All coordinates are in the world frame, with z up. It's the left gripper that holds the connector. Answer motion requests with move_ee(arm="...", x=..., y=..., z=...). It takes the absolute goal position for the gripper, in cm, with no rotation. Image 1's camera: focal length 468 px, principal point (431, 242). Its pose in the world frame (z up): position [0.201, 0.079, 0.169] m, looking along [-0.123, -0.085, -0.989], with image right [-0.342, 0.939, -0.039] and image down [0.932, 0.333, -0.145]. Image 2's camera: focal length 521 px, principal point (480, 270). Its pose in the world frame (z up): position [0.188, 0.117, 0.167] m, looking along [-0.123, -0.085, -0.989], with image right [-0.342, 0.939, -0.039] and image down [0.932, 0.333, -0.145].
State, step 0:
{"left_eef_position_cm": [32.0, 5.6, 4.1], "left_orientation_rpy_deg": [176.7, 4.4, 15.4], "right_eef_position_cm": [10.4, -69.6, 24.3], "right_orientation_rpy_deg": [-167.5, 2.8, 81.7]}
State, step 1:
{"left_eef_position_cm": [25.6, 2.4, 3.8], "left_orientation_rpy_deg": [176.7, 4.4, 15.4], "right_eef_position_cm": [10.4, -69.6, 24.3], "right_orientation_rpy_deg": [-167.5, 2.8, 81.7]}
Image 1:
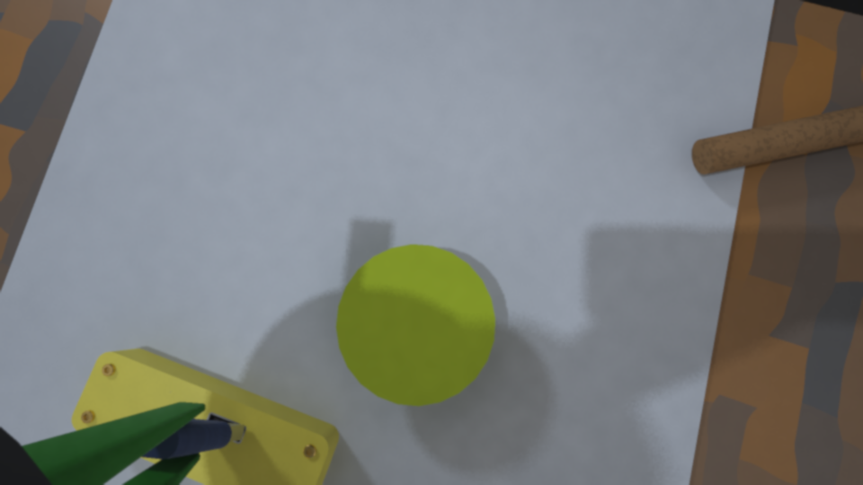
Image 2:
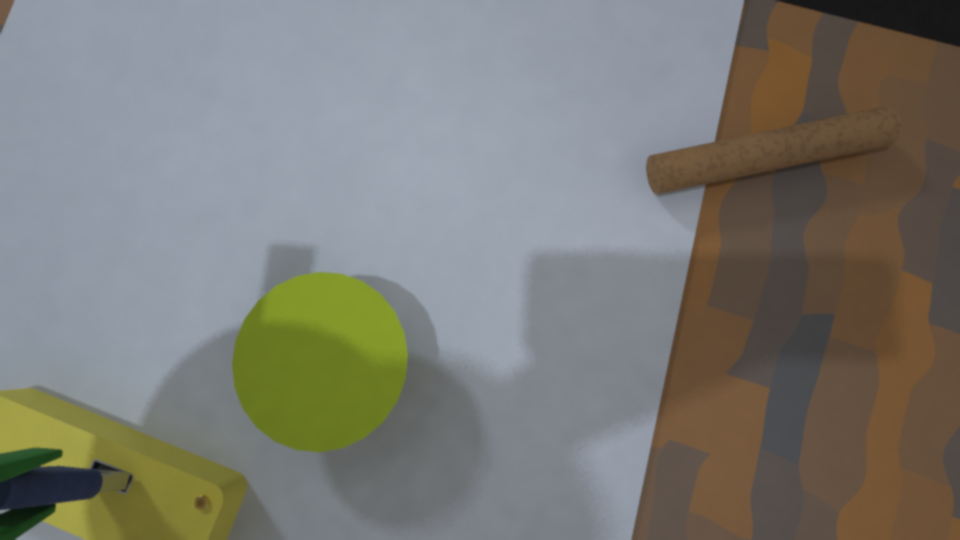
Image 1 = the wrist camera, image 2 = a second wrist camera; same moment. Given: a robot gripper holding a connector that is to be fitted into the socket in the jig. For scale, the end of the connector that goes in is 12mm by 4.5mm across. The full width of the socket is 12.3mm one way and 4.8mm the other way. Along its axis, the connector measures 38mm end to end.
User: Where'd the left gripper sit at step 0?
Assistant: [32.0, 5.6, 4.1]

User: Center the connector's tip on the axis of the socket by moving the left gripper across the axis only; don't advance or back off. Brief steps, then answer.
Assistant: Now at [25.6, 2.4, 3.8]
Move by [0.0, -0.1, 0.0]
x: 25.6 + 0.0 = 25.6
y: 2.4 - 0.1 = 2.3
z: 3.8 + 0.0 = 3.8
=> move_ee(arm="left", x=25.6, y=2.3, z=3.8)
